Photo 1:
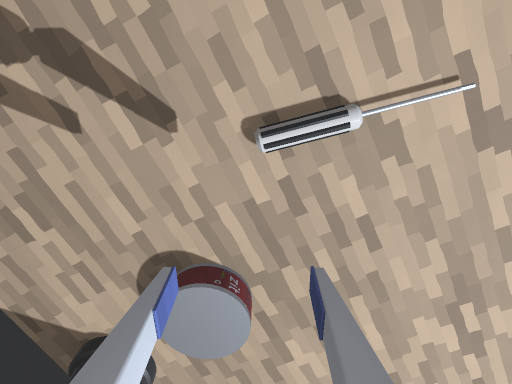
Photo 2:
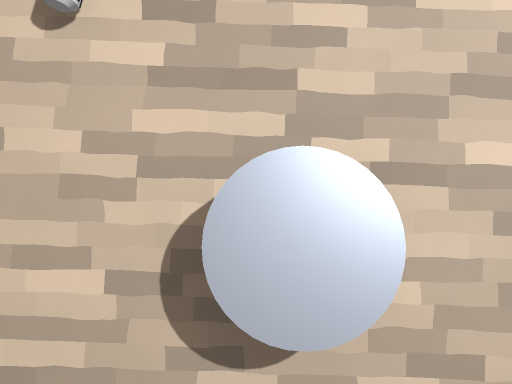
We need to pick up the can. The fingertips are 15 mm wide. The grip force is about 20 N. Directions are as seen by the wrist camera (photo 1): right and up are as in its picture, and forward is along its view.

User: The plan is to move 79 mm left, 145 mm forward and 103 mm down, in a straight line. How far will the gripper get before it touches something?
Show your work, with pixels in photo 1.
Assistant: Path of the gripper's tip: (243, 278) to (168, 341)
Height above the table: 119 mm to 25 mm
After 174 mm, a finger hits the can at (208, 332).
Answer: About 174 mm

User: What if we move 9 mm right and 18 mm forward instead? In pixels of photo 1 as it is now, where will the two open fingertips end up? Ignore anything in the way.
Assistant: (202, 269) and (321, 269)

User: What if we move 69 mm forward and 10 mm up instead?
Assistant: (202, 237) and (292, 237)

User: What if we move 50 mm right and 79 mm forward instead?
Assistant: (270, 248) and (357, 248)

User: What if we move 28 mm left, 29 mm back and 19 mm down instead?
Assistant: (90, 345) and (253, 346)

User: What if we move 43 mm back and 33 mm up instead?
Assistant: (146, 221) and (331, 220)

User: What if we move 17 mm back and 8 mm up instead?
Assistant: (167, 271) and (316, 271)

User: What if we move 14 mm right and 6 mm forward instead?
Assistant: (207, 274) and (334, 275)

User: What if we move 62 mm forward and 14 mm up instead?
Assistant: (200, 233) and (294, 233)
